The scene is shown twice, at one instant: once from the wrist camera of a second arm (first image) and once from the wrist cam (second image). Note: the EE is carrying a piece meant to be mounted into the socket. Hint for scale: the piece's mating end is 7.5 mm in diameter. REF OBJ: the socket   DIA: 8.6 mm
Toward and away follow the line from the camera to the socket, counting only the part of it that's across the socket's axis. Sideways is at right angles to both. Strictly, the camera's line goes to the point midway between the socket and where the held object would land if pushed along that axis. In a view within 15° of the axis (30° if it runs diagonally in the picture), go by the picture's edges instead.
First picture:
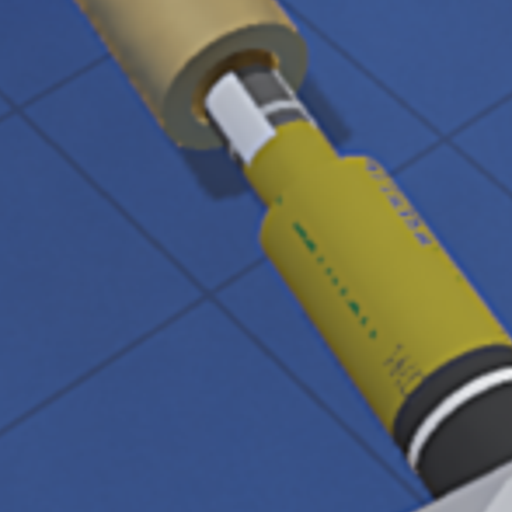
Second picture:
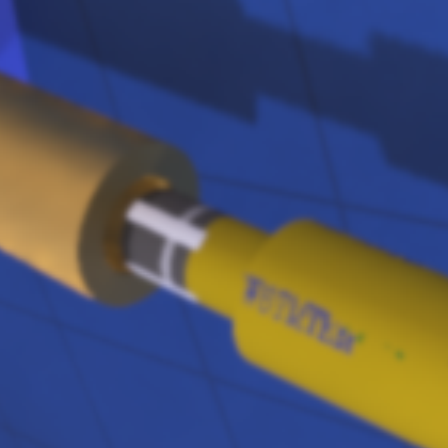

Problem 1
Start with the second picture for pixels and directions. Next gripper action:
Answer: It's lined up and straight, so push it straight in.
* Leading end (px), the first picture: [240, 95]
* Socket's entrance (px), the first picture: [235, 86]
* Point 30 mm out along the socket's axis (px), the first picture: [409, 328]
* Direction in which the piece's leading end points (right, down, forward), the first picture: [-0.47, -0.64, 0.61]
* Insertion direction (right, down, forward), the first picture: [-0.47, -0.64, 0.61]
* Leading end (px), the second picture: [150, 228]
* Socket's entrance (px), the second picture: [140, 225]
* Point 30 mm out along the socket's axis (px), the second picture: [433, 361]
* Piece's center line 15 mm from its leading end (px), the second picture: [286, 292]
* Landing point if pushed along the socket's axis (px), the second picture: [142, 224]
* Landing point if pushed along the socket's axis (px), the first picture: [235, 88]

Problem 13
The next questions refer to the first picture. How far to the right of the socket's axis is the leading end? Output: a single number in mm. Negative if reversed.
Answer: 0

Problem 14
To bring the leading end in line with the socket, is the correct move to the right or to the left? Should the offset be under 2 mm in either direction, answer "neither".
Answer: neither
